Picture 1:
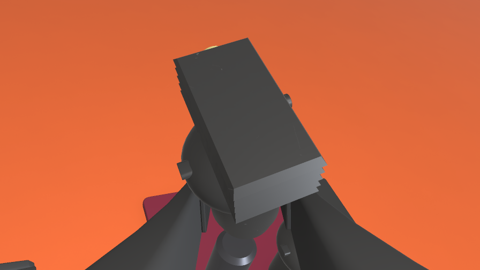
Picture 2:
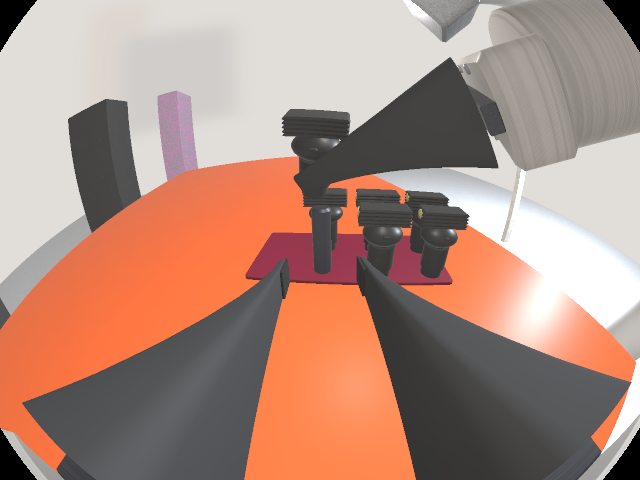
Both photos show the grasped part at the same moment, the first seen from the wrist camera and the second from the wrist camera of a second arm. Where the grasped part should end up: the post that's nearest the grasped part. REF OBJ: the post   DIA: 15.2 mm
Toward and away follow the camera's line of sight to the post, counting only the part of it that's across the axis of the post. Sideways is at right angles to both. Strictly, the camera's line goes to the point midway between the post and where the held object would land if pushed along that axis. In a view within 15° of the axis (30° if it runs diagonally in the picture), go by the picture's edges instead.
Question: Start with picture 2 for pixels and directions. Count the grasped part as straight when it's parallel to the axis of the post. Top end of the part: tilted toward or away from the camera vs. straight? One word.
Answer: toward
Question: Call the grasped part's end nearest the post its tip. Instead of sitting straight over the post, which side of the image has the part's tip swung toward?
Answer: Left
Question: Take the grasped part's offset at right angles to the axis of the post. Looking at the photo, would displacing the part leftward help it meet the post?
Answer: No
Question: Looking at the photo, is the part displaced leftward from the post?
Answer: Yes
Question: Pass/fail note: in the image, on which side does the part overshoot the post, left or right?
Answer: Left
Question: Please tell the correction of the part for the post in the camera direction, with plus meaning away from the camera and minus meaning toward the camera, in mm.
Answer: -2 mm
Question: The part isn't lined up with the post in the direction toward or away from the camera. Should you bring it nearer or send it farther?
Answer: Nearer
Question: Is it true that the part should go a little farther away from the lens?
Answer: No
